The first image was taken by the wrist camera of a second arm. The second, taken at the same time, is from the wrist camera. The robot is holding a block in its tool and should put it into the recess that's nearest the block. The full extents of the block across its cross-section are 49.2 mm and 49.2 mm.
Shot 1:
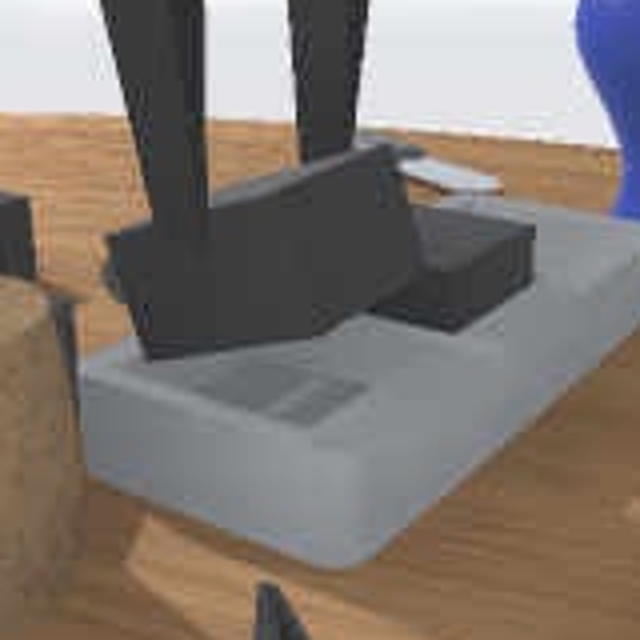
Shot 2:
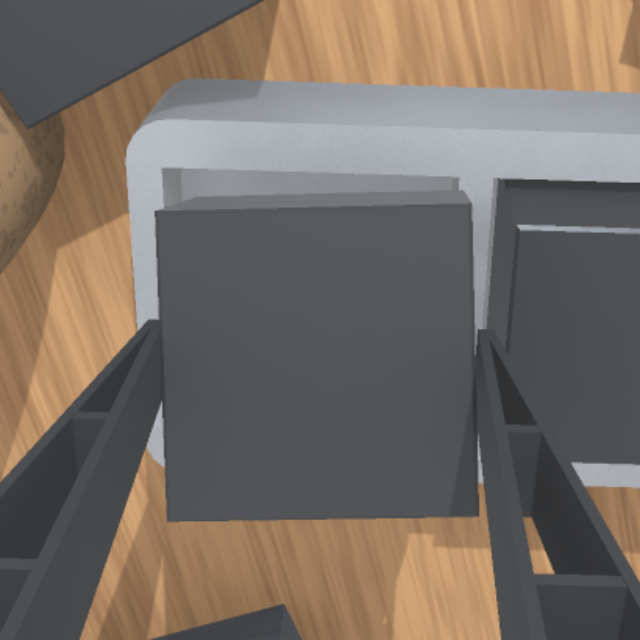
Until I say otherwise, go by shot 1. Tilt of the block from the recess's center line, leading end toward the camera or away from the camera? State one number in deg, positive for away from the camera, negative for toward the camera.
-10
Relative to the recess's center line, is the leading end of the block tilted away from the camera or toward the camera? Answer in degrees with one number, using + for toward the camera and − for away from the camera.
10
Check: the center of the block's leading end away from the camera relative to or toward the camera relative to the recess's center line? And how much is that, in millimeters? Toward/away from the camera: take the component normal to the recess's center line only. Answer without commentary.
away, 4.1 mm
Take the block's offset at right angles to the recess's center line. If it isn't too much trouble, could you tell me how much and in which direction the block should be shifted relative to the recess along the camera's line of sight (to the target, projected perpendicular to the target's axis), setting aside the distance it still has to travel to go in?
4.1 mm toward the camera
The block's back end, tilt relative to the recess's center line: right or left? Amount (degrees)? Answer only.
left, 16°
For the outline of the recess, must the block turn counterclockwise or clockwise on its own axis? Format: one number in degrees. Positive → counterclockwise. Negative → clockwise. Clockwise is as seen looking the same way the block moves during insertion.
-4
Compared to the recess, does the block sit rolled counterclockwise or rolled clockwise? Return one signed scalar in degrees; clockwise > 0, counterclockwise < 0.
-4
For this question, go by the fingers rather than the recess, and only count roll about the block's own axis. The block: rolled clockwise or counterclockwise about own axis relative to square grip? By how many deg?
counterclockwise, 3°
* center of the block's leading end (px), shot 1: (290, 315)
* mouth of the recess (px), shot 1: (278, 355)
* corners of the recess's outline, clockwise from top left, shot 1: (109, 367), (256, 299), (441, 343), (307, 428)
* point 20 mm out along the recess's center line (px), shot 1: (276, 272)
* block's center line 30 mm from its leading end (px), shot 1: (250, 190)
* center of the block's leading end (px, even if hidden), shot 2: (333, 324)
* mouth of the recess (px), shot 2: (310, 303)
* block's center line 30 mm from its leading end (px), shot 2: (317, 364)
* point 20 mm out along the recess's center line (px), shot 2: (301, 359)
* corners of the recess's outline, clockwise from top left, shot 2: (161, 167), (459, 177), (443, 425), (175, 417)
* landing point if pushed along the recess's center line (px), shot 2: (336, 303)
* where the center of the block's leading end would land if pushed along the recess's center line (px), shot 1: (291, 348)
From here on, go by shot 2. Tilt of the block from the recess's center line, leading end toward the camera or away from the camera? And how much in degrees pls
away, 18°
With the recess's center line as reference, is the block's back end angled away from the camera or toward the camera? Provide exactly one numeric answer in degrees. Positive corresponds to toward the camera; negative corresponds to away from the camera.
18
